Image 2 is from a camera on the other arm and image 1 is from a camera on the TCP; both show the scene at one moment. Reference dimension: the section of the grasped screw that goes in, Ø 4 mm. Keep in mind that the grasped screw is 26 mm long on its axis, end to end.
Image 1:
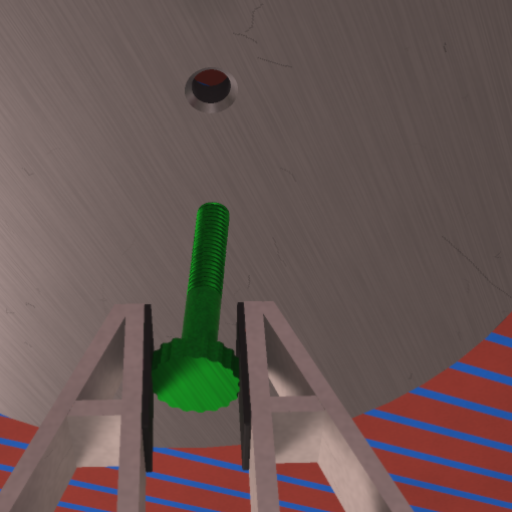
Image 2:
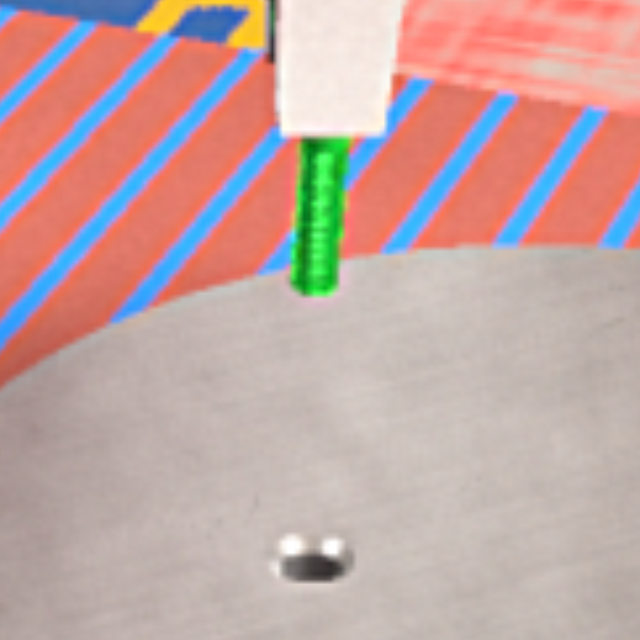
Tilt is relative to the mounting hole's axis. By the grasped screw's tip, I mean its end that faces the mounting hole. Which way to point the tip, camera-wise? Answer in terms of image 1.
Away from the camera.
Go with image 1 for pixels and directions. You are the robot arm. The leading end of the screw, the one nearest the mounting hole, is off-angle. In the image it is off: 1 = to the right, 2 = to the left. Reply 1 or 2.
1
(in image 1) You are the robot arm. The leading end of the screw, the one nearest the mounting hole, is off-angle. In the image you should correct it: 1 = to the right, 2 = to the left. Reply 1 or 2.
2
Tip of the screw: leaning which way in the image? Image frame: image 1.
Right
